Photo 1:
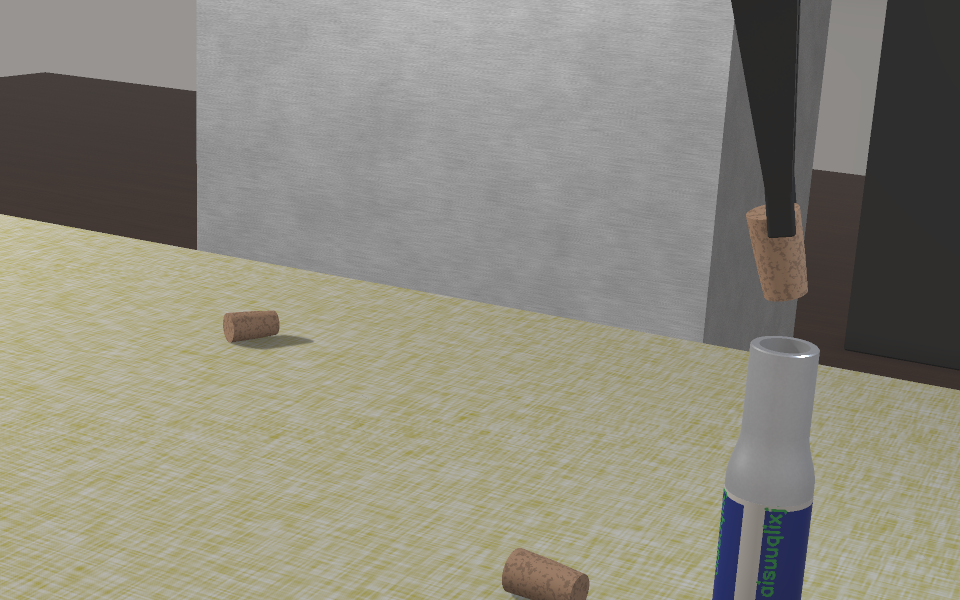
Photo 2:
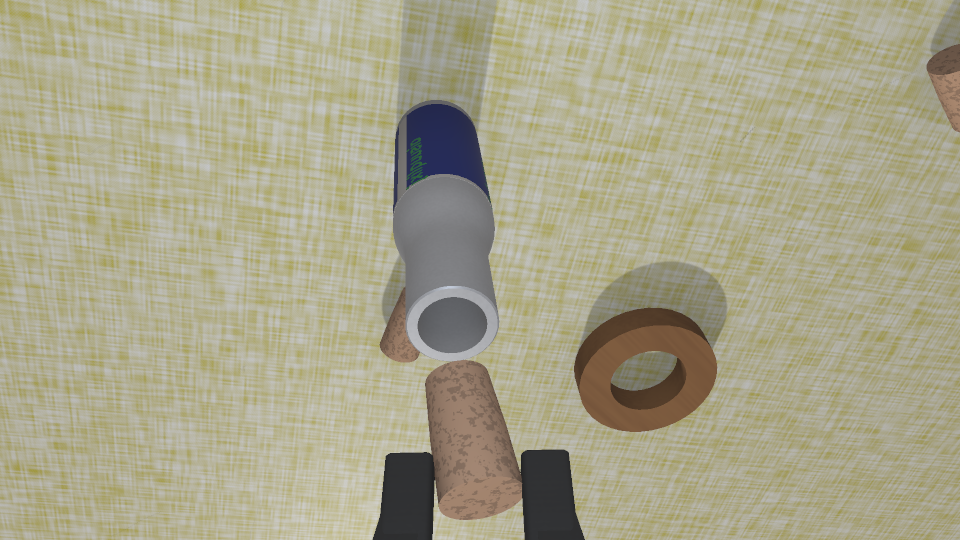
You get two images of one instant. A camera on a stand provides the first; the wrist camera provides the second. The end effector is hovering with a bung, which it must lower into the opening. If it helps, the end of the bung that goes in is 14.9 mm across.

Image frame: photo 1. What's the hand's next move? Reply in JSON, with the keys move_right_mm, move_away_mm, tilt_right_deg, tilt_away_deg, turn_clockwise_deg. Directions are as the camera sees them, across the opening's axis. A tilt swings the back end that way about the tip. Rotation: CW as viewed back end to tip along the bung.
{"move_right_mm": 1.5, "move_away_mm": 0.0, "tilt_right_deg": 14, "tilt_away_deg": 6, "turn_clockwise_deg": 0}
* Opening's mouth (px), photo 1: (785,345)
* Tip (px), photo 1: (785,293)
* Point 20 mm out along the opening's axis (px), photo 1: (792,281)
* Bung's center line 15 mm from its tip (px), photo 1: (778,246)
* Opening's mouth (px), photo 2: (452,325)
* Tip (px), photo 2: (456,379)
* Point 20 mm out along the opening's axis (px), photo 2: (457,386)
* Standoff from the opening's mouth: 16.2 mm
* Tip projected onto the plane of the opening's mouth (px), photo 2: (452,331)
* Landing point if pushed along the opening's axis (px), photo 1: (780,345)
